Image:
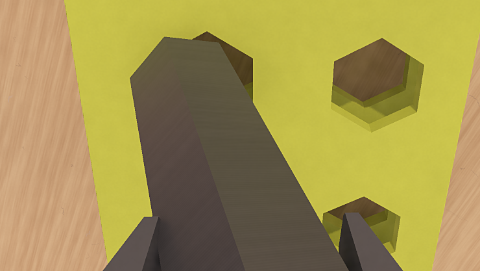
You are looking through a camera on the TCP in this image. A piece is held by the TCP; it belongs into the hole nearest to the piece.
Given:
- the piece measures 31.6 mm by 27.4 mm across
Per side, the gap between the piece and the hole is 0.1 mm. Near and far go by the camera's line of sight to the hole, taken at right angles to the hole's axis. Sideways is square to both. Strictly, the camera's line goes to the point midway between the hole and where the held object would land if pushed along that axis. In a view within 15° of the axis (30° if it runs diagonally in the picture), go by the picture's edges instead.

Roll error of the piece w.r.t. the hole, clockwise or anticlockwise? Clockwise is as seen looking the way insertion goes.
anticlockwise
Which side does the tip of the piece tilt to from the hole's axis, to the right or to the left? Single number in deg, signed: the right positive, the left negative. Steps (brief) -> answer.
Tip at (184, 80)
50 mm back along its center line: (222, 185)
If it were straight, that would be at (127, 167)
The difference has a component of 91.9 px to the right
At about 4.77 px/mm, that's 91.9 / 4.77 = 19.3 mm
Its back end leans asin(19.3 / 50) = 23° that way, so its tip points to the left
Answer: -23
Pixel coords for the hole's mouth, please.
(209, 80)
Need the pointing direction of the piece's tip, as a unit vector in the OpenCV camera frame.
[-0.35, -0.50, 0.79]
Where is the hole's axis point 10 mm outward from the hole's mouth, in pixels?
(202, 93)
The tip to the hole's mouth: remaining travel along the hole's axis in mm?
5.8 mm
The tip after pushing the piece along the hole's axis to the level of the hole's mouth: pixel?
(188, 73)
